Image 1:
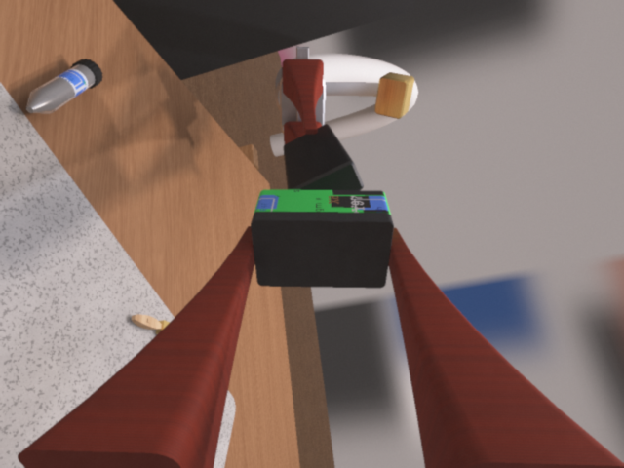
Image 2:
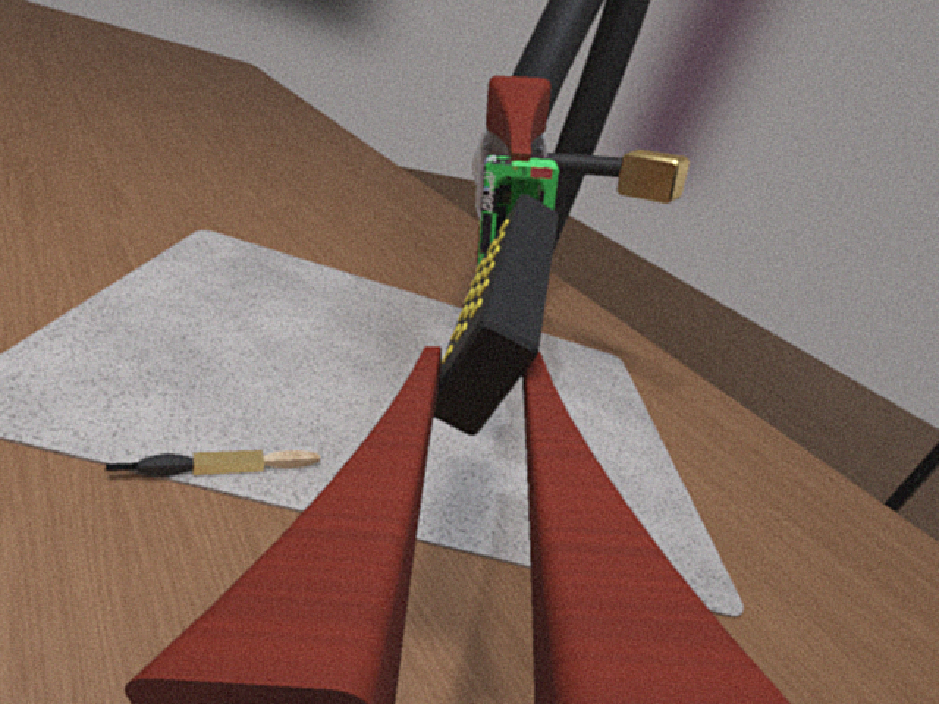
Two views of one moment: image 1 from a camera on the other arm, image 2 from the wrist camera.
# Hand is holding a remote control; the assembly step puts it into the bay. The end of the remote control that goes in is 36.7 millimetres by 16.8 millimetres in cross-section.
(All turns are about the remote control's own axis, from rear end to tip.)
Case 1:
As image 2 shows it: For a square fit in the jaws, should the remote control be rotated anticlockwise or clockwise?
anticlockwise

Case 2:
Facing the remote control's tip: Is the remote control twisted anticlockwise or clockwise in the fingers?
anticlockwise

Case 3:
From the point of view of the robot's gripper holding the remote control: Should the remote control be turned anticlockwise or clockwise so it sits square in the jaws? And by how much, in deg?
26° anticlockwise

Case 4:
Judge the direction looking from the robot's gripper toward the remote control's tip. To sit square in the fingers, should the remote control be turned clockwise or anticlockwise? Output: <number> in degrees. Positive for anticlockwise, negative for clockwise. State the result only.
26
